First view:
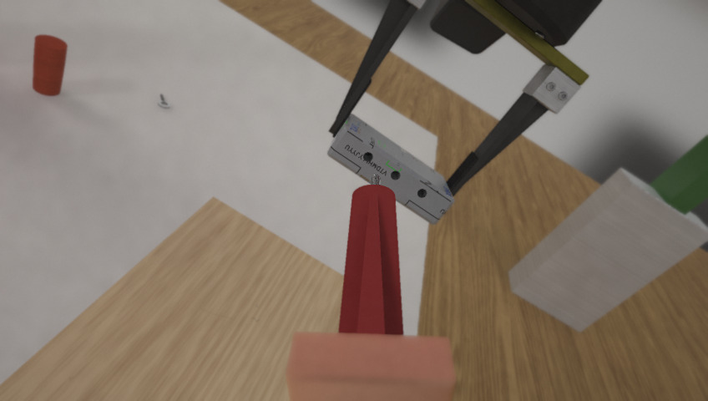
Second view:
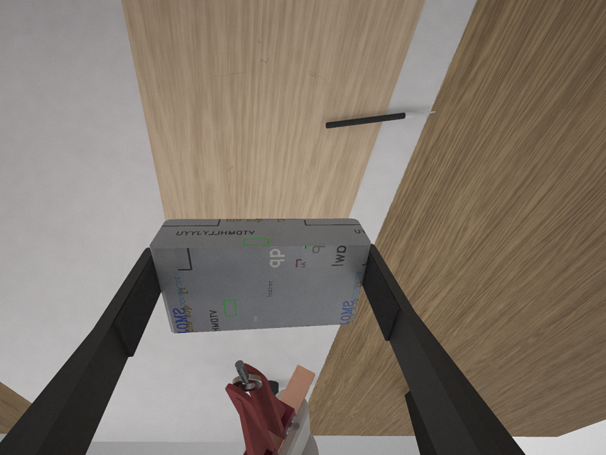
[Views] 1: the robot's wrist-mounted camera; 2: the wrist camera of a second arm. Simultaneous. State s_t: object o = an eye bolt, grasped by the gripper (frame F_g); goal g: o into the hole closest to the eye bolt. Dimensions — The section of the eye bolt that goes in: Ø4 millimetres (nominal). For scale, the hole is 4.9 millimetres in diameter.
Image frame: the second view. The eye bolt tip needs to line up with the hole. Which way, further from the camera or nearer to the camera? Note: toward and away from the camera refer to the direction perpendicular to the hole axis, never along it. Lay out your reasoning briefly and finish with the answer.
The second view: tip at [239, 364], hole at [224, 320]
The first view: tip at [375, 177], hole at [368, 156]
Let g be the gap along the axis, d the offset away from the second view's camera, and s the offset to the right in the second view
s ≈ 4.2 mm
In the second view it looks 19.5 mm out along the axis: 0.68 g - 0.73 d + 0.02 s = 19.5
In the first view it looks 9.0 mm out along the axis: 0.27 g + 0.72 d + 0.64 s = 9.0
Solving: g = 27.1 mm, d = -1.4 mm
=> further
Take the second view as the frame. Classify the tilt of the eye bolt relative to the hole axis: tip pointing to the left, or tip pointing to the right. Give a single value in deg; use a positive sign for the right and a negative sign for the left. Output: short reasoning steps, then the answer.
Tip at [239, 364]
20 mm back along its center line: [247, 382]
If it were straight, that would be at [241, 390]
The difference has a component of 6.6 px to the right
At about 2.17 px/mm, that's 6.6 / 2.17 = 3.0 mm
Its tail end leans asin(3.0 / 20) = 9° that way, so its tip points to the left
=> -9
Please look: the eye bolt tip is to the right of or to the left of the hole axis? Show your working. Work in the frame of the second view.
Tip at [239, 364], hole at [224, 320]
Gap along the axis ≈ 27.0 mm
Pushed straight in, it lands at [235, 321]
Its miss has a component of 11.3 px to the right
Scale that way ≈ 2.66 px/mm
Offset = 11.3 / 2.66 = 4.2 mm
=> right
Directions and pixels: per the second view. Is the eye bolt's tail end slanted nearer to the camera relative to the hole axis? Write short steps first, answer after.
Tip at [239, 364]
20 mm back along its center line: [247, 382]
If it were straight, that would be at [241, 390]
The difference has a component of 6.3 px further from the camera
At about 2.0 px/mm, that's 6.3 / 2.0 = 3.2 mm
Its tail end leans asin(3.2 / 20) = 9° that way, so its tip points nearer to the camera
=> no
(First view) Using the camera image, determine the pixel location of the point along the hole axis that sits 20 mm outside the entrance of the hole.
[367, 168]
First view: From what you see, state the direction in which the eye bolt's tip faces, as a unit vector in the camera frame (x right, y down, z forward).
[0.05, -0.56, 0.83]
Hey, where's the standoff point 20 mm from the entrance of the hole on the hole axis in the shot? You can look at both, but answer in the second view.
[227, 353]
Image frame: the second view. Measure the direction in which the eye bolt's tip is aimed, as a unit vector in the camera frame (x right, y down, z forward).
[-0.04, -0.75, -0.65]
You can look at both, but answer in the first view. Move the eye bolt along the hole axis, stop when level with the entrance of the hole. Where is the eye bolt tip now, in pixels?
[375, 160]
